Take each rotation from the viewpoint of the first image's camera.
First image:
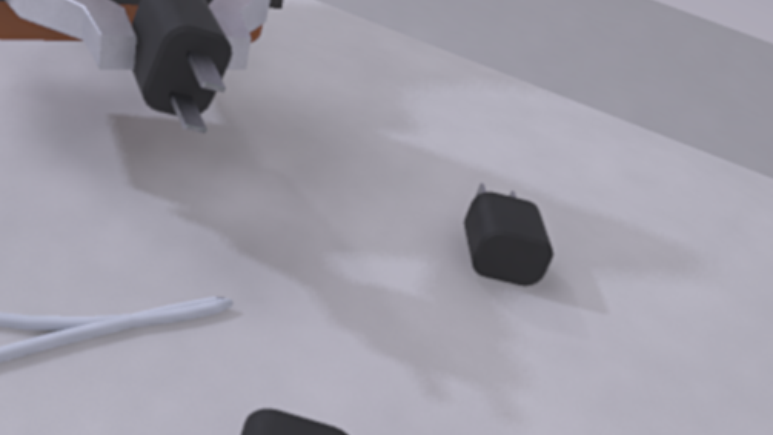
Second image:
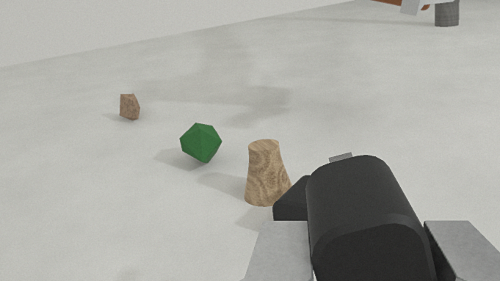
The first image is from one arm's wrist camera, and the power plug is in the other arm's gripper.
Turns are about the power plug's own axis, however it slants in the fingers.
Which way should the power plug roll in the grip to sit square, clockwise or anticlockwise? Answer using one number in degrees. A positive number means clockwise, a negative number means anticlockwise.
-16
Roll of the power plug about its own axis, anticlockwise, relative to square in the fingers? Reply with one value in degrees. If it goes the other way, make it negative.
-16
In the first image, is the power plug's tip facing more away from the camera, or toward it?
toward
